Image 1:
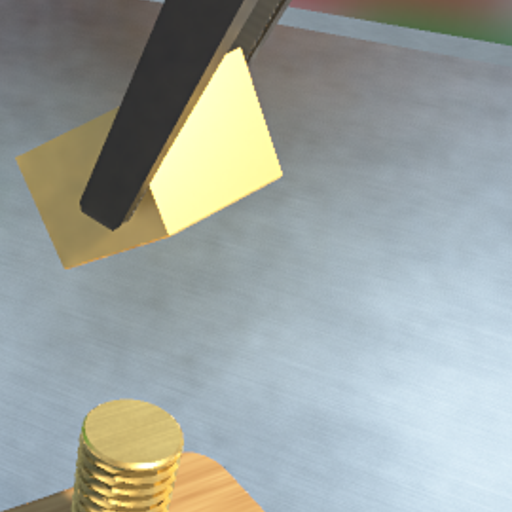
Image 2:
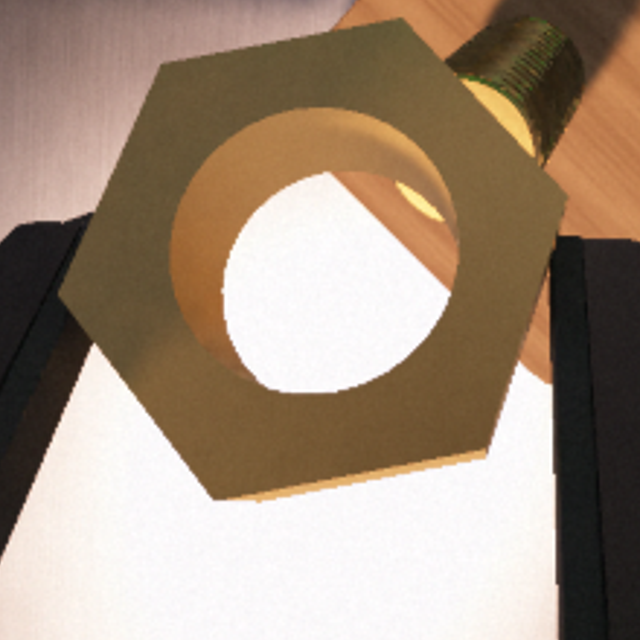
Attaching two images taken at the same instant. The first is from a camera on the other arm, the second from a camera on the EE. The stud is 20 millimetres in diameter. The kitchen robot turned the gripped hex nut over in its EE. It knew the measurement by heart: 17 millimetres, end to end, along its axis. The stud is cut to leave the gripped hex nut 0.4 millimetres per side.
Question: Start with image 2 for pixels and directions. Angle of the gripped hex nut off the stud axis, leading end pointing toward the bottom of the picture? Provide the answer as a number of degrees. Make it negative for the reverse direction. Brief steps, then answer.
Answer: Leading end at (343, 287)
10 mm back along its center line: (327, 264)
If it were straight, that would be at (301, 337)
The difference has a component of 65.8 px toward the top of the picture
At about 12.03 px/mm, that's 65.8 / 12.03 = 5.5 mm
Its rear end leans asin(5.5 / 10) = 33° that way, so its leading end points toward the bottom of the picture
Answer: 33
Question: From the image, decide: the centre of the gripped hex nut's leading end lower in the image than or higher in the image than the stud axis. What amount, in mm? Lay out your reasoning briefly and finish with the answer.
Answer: Leading end at (343, 287), stud at (459, 153)
Gap along the axis ≈ 43.4 mm
Pushed straight on, it lands at (459, 151)
Its miss has a component of 1.7 px toward the top of the picture
Scale that way ≈ 7.96 px/mm
Offset = 1.7 / 7.96 = 0.2 mm
Answer: 0.2 mm higher
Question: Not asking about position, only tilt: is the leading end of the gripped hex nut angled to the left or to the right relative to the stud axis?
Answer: left
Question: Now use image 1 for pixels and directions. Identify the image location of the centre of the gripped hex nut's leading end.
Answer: (168, 215)
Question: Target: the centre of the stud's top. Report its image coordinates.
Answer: (132, 430)
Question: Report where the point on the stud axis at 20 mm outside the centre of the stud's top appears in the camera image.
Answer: (147, 343)
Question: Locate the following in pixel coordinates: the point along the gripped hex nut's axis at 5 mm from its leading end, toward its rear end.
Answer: (156, 183)
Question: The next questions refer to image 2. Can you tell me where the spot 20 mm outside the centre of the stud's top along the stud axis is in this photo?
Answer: (415, 204)
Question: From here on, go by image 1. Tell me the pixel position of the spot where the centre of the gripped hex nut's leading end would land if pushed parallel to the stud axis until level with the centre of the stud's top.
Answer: (131, 429)
